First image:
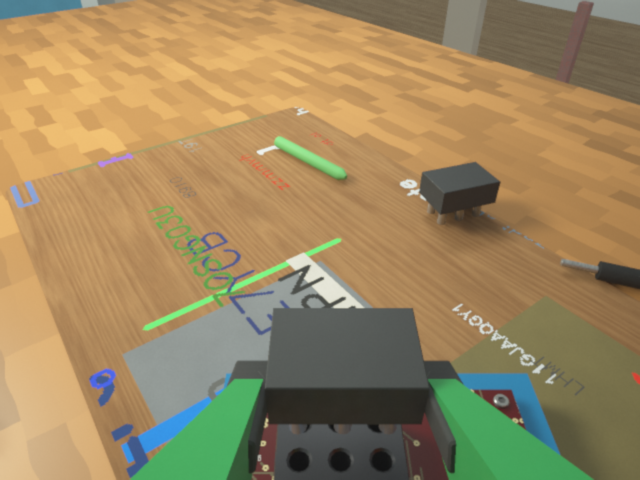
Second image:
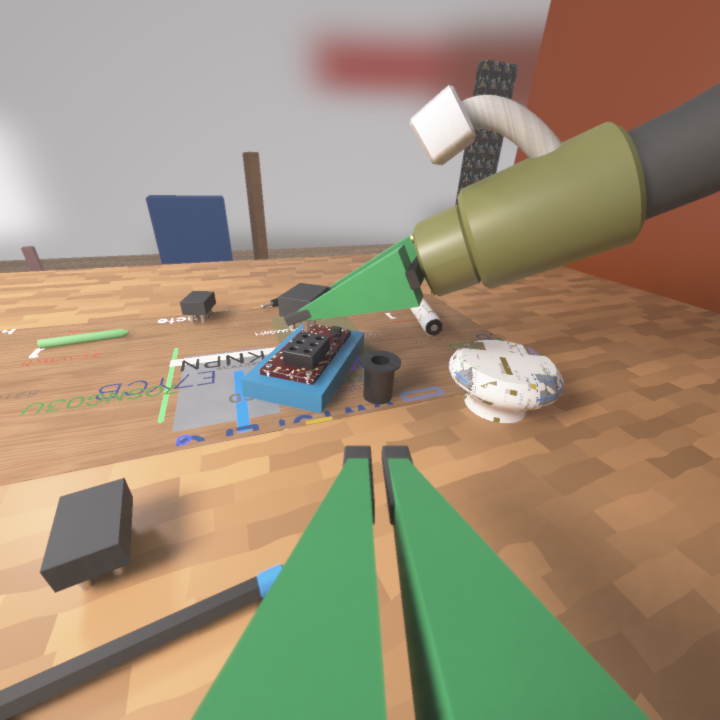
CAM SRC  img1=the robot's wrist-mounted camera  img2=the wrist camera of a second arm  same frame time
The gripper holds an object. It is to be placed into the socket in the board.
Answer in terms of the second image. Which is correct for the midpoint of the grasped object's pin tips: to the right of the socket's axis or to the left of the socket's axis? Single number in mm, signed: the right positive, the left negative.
-0.2
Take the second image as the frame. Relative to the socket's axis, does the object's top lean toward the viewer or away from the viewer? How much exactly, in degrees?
0°
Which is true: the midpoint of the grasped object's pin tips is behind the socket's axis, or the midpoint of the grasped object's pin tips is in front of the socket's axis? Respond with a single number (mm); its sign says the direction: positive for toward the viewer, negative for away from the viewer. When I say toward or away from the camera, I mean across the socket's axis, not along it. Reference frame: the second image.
-0.2
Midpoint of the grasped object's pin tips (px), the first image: (342, 406)
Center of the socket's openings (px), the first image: (340, 440)
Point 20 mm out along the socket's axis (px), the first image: (341, 401)
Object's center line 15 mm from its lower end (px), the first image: (343, 372)
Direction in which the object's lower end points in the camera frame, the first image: [0.00, 0.79, 0.62]
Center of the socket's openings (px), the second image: (307, 343)
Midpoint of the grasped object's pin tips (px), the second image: (306, 323)
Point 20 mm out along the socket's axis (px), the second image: (306, 320)
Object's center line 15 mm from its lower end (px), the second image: (305, 305)
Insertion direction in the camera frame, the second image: [-0.04, 0.87, 0.50]
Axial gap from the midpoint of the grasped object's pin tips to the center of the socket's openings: 17.4 mm
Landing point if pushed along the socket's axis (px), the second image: (306, 343)
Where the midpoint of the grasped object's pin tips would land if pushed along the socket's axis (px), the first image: (340, 439)
